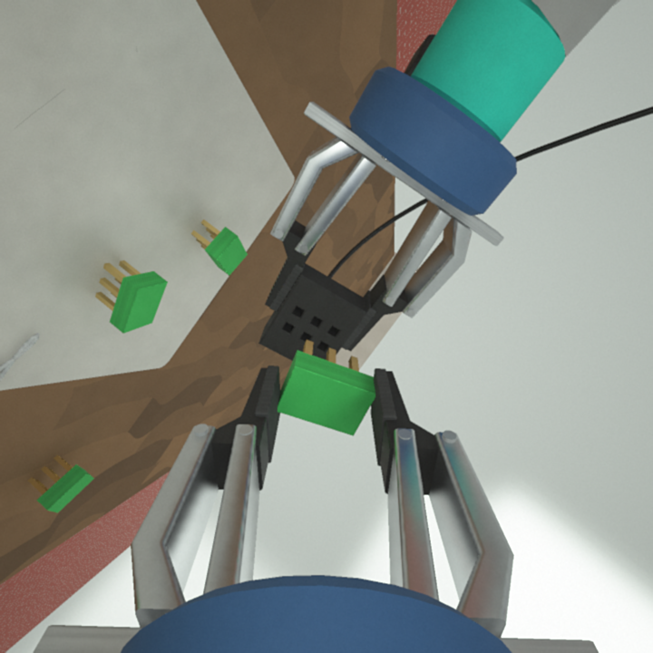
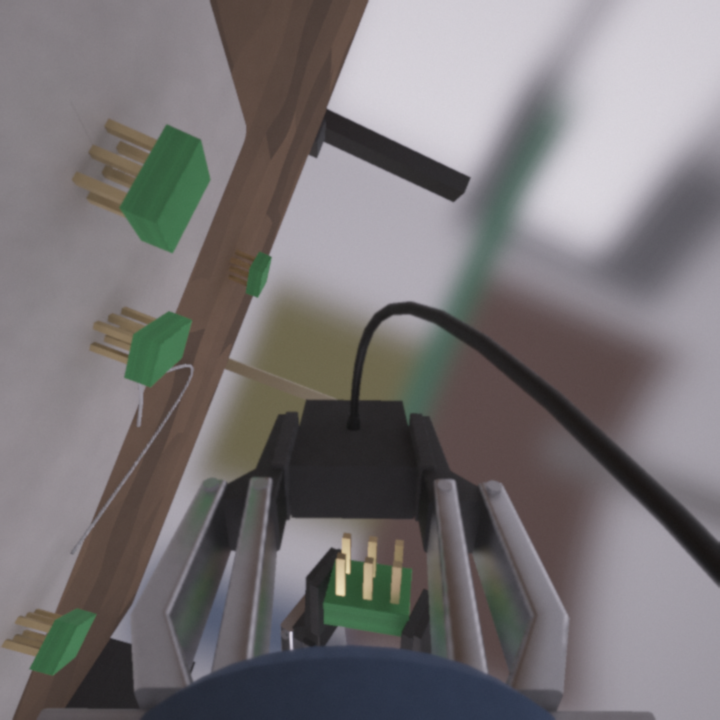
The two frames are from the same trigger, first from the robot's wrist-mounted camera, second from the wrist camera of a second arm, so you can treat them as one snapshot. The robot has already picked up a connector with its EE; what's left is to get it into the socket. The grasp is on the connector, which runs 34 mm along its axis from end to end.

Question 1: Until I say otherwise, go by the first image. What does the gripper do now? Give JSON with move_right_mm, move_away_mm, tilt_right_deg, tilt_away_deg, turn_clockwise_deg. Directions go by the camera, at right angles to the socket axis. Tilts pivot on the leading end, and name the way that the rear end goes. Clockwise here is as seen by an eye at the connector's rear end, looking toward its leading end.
{"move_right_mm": -9.8, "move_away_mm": 0.7, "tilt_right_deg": 0, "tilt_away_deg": 0, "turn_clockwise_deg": 10}
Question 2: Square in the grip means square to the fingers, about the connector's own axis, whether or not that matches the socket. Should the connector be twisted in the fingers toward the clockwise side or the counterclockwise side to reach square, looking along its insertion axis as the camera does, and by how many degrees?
the counterclockwise side, 21 degrees
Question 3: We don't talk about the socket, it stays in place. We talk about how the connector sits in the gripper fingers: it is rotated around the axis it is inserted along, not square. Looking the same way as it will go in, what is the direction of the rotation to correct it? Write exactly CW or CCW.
CCW
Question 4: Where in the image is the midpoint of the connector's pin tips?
(326, 361)
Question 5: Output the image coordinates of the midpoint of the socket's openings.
(310, 330)
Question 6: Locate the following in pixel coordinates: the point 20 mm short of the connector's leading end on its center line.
(326, 384)
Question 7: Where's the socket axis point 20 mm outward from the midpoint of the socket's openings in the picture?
(308, 347)
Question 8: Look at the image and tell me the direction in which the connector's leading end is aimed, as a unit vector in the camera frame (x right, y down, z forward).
[0.01, -0.45, 0.89]
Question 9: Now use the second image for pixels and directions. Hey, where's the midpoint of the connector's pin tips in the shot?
(371, 549)
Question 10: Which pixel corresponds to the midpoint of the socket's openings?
(353, 476)
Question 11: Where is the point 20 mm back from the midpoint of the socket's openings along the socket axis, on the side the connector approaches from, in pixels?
(352, 514)
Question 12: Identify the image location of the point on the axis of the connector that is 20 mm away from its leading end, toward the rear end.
(369, 583)
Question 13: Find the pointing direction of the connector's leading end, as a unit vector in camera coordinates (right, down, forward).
[0.02, -0.94, -0.35]
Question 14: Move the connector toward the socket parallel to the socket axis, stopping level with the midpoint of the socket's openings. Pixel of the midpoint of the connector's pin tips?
(373, 484)
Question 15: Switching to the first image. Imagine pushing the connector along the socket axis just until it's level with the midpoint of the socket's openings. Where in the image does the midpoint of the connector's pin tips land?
(327, 330)
